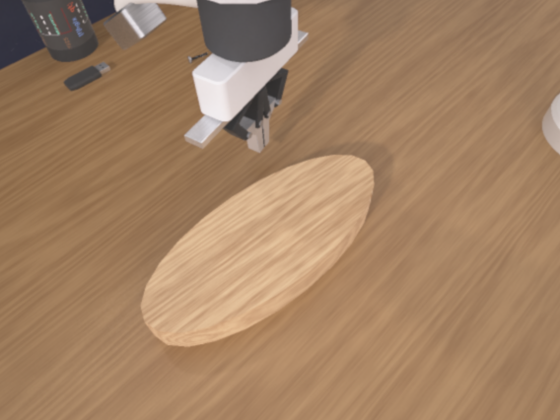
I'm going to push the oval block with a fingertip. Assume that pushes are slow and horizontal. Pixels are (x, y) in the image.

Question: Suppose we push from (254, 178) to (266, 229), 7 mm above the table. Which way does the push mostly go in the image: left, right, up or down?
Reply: down

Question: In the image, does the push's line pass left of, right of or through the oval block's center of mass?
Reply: Through it

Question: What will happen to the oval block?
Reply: It slides along with almost no turn.
